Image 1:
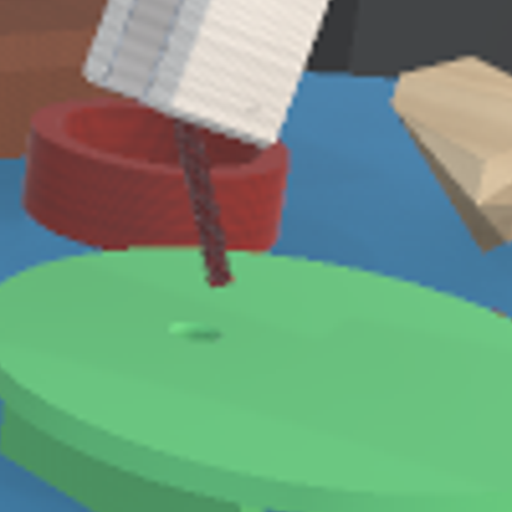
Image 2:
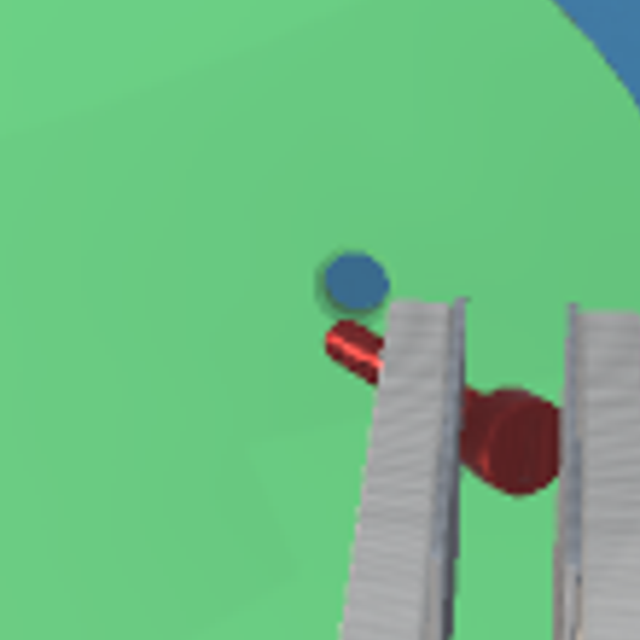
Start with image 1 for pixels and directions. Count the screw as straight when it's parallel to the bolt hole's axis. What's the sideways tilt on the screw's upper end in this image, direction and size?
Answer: Left, 21°
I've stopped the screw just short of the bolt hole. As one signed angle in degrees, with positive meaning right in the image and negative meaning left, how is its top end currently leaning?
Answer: -21°
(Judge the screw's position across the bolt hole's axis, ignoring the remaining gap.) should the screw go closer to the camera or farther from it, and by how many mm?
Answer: closer to the camera, 1.7 mm
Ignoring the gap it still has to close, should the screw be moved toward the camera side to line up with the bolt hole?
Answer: Yes
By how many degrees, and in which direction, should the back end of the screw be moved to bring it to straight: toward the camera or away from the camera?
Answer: 24°, toward the camera
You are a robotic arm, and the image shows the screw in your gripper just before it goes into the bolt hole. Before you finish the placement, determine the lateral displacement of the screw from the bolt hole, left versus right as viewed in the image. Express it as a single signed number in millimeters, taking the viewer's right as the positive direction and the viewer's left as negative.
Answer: +1.9 mm
